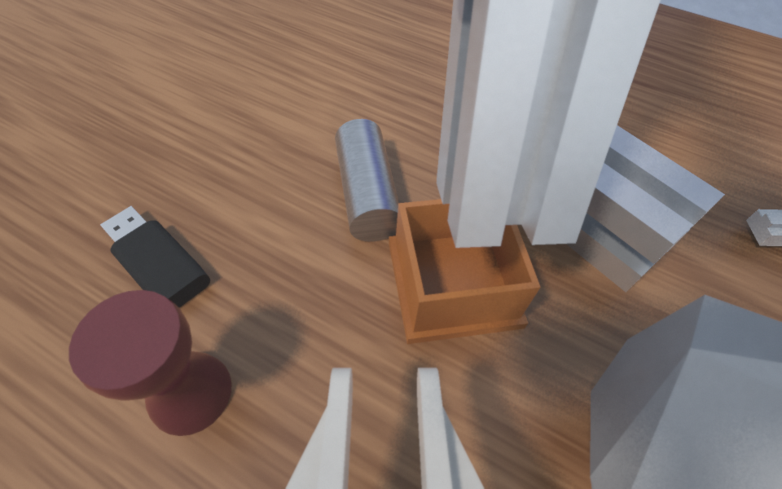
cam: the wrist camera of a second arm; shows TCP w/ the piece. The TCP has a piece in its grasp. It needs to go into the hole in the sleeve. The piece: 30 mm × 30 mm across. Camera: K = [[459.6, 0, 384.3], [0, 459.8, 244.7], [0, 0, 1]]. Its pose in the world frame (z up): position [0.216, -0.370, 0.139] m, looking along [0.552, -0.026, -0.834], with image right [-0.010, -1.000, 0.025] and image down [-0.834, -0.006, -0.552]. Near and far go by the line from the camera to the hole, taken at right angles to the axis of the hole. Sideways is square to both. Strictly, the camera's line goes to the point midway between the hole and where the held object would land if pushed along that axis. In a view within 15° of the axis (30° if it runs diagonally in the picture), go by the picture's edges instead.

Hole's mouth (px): (465, 242)
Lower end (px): (500, 210)
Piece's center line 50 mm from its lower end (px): (541, 5)
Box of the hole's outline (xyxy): [405, 197, 531, 295]
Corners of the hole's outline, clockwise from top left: (405, 207), (500, 197), (531, 282), (424, 295)
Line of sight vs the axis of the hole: 35°
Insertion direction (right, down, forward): [-0.03, 0.55, 0.83]
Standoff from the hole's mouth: 16.1 mm
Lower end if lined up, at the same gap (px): (475, 209)
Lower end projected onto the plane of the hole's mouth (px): (487, 243)

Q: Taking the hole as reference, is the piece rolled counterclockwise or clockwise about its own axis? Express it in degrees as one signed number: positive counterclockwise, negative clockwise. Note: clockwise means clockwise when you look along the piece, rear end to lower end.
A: -5

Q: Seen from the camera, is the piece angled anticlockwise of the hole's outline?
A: No

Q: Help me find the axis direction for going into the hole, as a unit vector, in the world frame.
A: [0.00, 0.00, -1.00]

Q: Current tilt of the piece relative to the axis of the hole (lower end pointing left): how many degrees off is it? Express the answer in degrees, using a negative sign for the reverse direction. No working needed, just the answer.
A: -7

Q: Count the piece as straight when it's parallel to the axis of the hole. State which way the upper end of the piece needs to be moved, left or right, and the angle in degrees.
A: Right, 7 degrees

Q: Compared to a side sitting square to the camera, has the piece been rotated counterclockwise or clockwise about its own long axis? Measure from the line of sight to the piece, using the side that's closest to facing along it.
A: Counterclockwise

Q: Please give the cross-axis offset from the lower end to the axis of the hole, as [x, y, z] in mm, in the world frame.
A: [0.2, 6.6, 0.0]

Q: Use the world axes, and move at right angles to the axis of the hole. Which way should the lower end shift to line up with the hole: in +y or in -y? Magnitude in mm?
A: +y, 6.6 mm

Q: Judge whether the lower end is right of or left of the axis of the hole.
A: Right

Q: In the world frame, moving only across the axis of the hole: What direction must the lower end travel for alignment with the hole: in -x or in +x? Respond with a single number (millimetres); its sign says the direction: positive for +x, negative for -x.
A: 0.2

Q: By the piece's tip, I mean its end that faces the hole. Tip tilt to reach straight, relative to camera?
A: 16° away from the camera.
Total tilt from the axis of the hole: 17°
